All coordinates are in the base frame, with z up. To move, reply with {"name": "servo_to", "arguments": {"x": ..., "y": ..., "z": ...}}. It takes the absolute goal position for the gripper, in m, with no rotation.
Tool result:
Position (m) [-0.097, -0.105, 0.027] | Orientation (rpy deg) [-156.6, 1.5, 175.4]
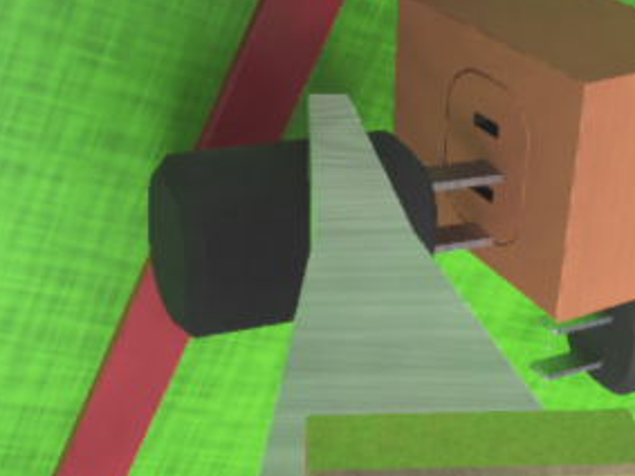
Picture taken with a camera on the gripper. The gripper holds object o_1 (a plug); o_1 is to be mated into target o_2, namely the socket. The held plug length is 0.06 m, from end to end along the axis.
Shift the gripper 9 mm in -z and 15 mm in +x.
{"name": "servo_to", "arguments": {"x": -0.082, "y": -0.105, "z": 0.018}}
